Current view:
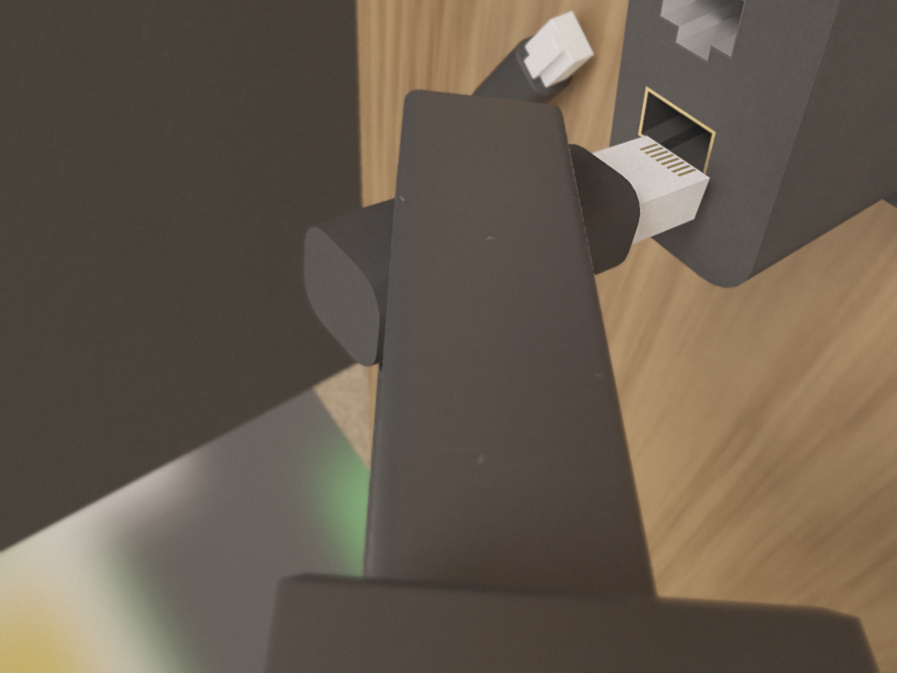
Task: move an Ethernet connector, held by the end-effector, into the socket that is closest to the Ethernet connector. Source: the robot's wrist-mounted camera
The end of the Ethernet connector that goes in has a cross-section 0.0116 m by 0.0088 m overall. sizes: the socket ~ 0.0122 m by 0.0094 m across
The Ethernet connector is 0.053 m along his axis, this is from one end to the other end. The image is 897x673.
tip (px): (671, 176)
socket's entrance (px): (675, 133)
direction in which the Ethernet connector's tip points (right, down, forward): [0.79, -0.33, 0.51]
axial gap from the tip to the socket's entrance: 3 mm
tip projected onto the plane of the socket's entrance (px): (686, 168)

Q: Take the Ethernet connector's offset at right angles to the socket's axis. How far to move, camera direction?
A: 1 mm toward the camera.

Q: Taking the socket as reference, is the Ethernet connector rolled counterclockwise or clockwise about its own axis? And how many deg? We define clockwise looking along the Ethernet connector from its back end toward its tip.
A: 0 deg

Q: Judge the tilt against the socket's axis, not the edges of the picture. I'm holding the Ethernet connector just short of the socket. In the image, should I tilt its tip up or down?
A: Up

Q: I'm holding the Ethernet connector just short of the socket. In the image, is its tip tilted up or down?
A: Down

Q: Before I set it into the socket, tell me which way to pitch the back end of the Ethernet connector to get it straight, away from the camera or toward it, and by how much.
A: Away from the camera by 10°

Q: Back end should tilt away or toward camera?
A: away
